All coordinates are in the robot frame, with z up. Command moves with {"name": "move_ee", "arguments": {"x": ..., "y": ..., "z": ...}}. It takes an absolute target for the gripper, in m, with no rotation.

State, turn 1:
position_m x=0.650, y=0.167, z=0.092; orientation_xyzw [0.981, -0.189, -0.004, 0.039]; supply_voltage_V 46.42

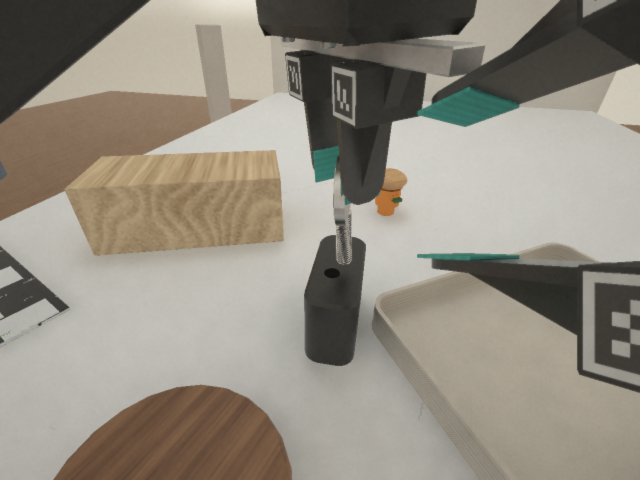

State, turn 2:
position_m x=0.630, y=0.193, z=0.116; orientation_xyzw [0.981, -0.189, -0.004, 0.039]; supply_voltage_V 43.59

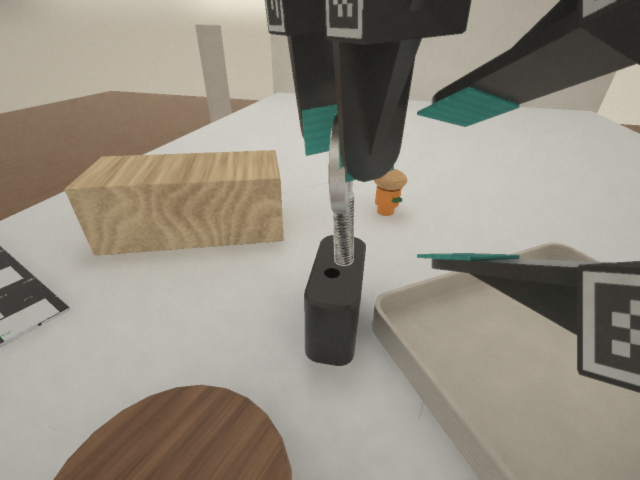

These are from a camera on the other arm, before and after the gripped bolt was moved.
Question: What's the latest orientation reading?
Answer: [0.981, -0.189, -0.004, 0.039]
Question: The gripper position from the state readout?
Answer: x=0.630, y=0.193, z=0.116
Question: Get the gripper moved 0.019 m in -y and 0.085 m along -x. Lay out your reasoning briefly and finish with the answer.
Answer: Now at x=0.630, y=0.193, z=0.116
Move by x=-0.085, y=-0.019, z=0.000
x: 0.630 - 0.085 = 0.545
y: 0.193 - 0.019 = 0.174
z: 0.116 + 0.000 = 0.116
So: {"name": "move_ee", "arguments": {"x": 0.545, "y": 0.174, "z": 0.116}}
